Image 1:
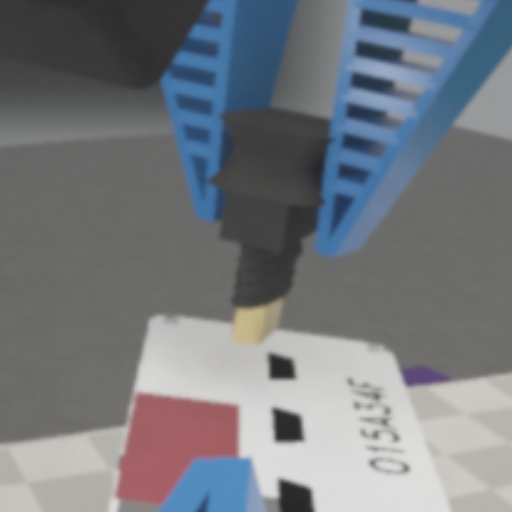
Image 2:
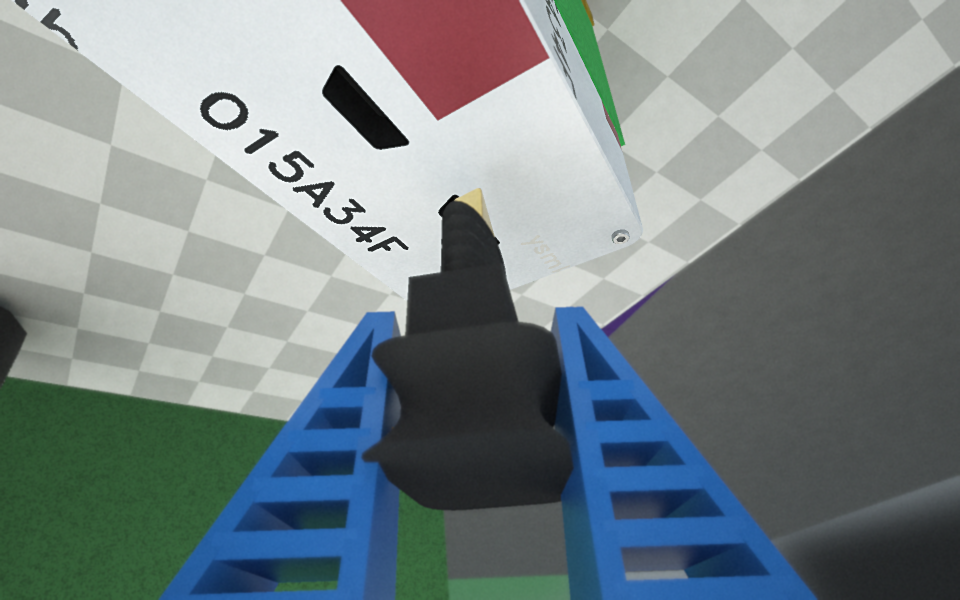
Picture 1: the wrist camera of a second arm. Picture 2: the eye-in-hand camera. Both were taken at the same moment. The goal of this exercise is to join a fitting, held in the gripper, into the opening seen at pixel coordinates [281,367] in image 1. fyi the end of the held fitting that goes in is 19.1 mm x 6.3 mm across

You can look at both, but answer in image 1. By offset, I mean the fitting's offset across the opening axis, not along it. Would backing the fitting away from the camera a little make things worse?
No

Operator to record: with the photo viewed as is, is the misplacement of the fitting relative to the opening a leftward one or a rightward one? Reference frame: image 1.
Leftward

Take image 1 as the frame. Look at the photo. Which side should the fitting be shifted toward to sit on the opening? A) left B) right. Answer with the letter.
B

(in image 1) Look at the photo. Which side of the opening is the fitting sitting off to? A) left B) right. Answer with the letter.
A

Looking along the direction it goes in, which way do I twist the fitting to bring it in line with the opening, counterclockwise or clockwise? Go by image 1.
Twist it 20° counterclockwise.
